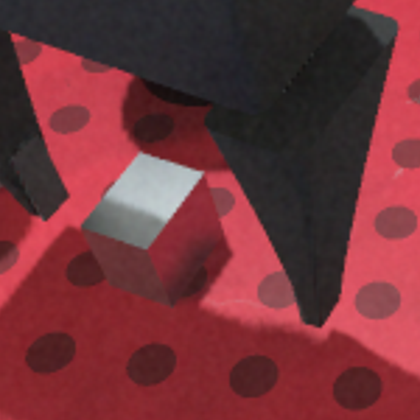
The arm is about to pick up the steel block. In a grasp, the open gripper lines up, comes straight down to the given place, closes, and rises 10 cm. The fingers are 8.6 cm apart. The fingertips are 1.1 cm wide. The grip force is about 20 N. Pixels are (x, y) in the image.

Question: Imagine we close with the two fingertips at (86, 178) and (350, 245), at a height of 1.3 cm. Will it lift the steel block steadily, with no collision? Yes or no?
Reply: Yes
